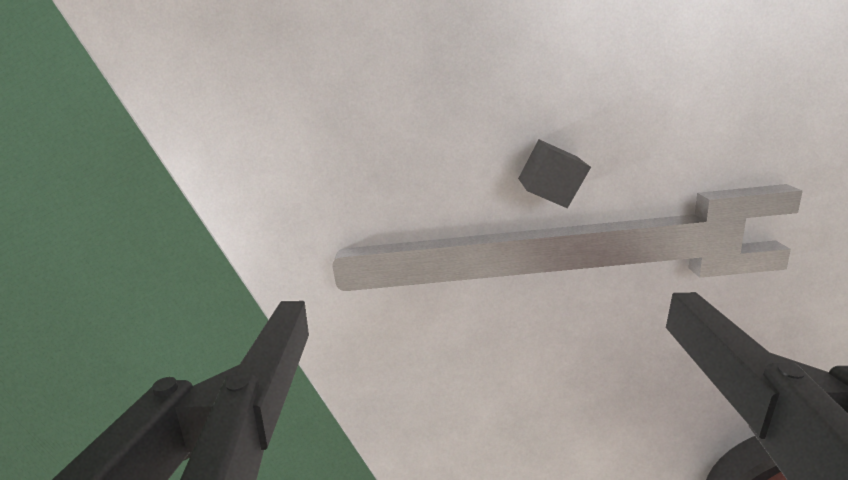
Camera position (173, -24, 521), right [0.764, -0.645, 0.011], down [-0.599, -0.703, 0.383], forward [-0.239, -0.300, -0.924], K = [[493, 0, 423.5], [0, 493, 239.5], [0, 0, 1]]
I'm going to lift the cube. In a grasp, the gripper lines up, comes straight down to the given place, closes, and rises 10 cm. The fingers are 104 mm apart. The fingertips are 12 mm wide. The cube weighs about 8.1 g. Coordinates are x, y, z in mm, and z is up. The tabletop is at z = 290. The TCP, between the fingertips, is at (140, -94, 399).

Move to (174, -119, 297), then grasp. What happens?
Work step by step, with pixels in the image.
Open fingertips: (440, 200) and (658, 195)
Their height above the table: 7 mm
Way in: clear.
The fingers overlap it by 14 mm from their tips.
They only catch its edge, so the first finger pushes it aside.
Answer: A finger catches its edge, and pushes it aside.

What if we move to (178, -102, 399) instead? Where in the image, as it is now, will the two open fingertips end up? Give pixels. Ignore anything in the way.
(427, 261) and (806, 253)

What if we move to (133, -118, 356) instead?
(363, 312) and (632, 306)
